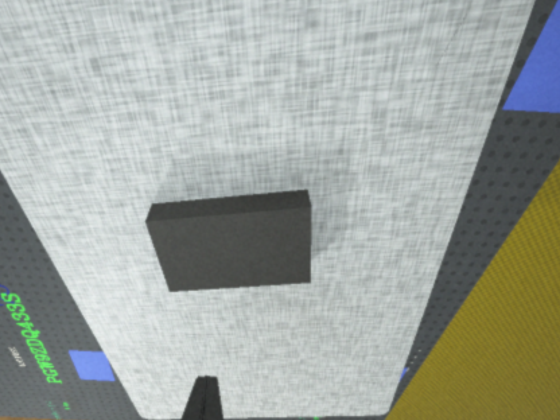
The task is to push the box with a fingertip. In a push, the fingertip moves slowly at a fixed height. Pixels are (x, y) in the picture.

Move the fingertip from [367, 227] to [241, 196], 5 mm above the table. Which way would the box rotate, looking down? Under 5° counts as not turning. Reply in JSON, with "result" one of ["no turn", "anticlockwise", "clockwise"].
{"result": "anticlockwise"}
